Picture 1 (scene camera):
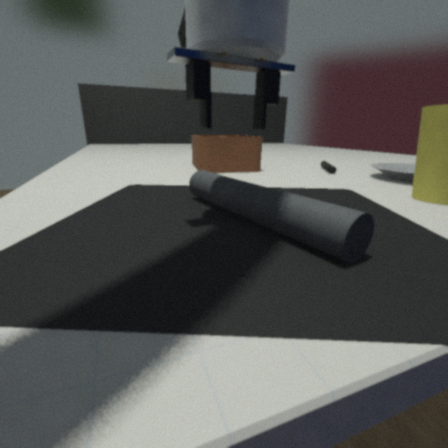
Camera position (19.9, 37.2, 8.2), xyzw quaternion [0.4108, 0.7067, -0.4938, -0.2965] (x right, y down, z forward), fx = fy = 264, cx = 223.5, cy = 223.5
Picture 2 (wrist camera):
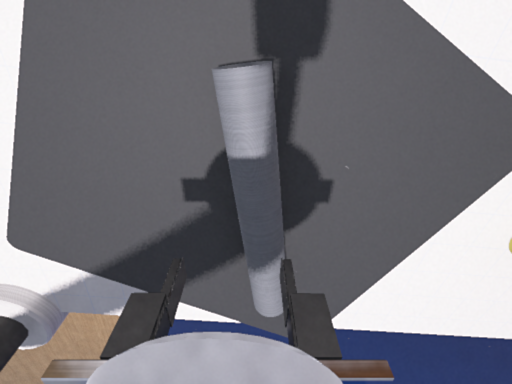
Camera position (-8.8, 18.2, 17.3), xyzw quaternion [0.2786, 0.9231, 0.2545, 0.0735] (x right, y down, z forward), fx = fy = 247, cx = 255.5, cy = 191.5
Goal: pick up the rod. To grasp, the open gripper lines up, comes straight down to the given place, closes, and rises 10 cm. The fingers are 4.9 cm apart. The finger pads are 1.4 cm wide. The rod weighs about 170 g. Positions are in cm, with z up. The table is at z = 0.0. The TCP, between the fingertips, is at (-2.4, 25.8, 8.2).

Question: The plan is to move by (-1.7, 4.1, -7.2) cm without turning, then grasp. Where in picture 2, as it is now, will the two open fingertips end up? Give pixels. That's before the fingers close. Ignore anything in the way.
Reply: (256, 220) and (316, 220)

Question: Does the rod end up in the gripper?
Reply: No.
